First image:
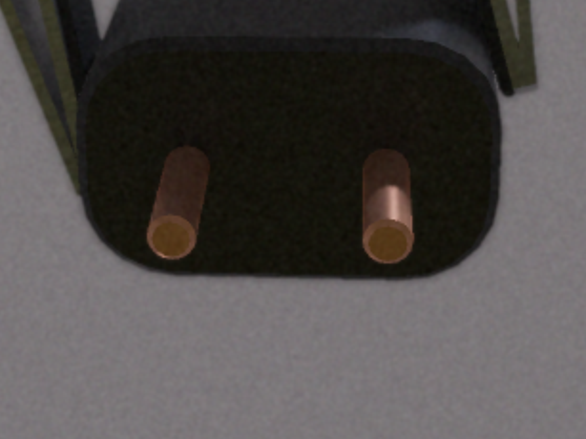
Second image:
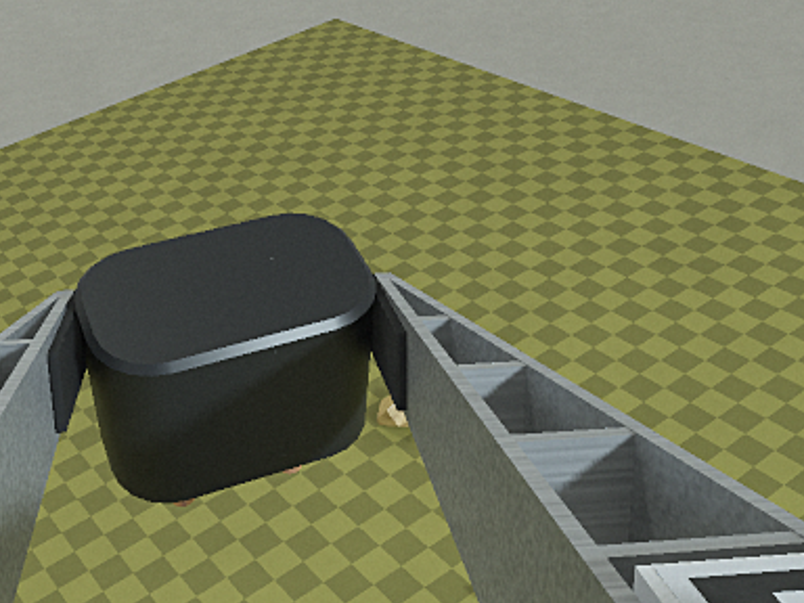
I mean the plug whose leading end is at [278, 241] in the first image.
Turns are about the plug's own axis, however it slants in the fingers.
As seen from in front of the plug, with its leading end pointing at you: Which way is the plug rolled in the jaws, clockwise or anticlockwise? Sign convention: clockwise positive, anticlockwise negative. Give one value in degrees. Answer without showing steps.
15.9

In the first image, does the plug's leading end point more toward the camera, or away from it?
Toward
